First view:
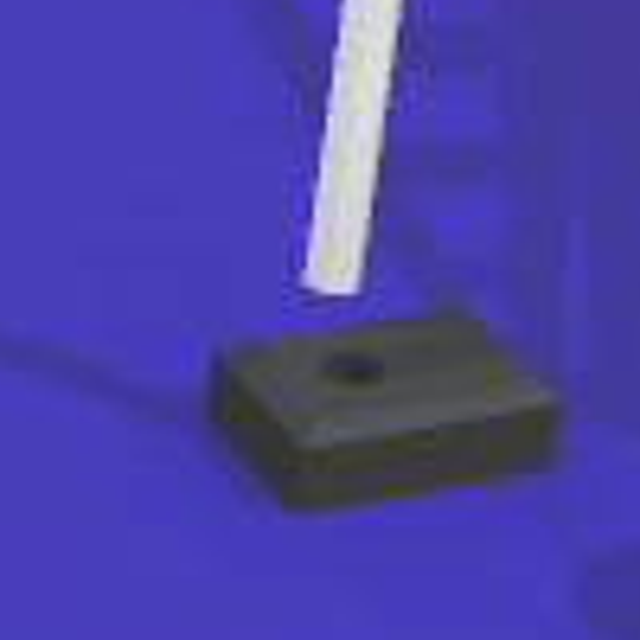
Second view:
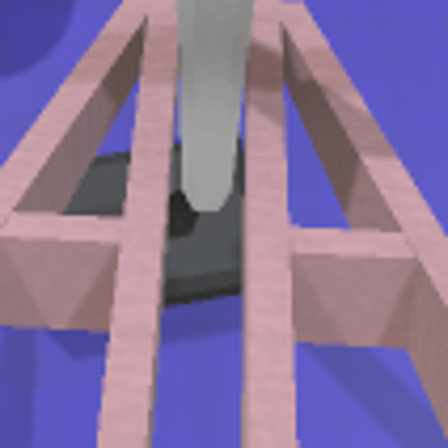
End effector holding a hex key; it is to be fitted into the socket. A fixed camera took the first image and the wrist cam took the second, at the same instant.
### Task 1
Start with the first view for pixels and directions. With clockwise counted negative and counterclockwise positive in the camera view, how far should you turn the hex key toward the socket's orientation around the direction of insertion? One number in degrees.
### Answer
+13°
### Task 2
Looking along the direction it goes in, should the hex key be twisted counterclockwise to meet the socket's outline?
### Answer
Yes.
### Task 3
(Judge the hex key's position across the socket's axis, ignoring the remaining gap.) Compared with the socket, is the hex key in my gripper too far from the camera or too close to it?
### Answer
It's too close to the camera.
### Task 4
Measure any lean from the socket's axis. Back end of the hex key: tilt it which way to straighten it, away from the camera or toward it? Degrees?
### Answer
Toward the camera, 3°
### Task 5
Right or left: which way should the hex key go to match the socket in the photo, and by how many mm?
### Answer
Right, 3.0 mm
